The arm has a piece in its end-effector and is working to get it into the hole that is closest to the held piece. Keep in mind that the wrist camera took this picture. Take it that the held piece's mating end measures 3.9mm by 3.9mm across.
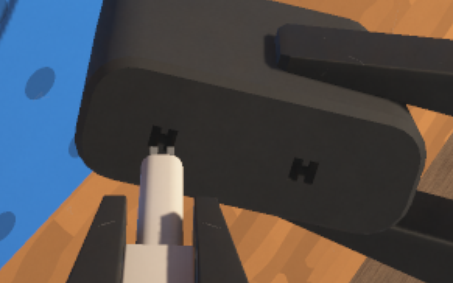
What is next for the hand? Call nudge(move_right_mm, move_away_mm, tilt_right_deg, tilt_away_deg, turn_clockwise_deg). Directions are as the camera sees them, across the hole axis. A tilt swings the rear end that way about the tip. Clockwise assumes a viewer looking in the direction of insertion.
nudge(0.0, 0.2, 0, 0, 13)
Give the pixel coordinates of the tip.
[162, 156]
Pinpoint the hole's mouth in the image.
[162, 139]
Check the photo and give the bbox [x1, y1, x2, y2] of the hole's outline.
[147, 125, 177, 152]
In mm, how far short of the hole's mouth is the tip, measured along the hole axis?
6 mm
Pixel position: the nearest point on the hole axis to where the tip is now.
[162, 157]
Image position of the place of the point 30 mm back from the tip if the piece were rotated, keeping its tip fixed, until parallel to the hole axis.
[159, 275]
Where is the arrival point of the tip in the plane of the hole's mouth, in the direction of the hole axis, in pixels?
[162, 138]
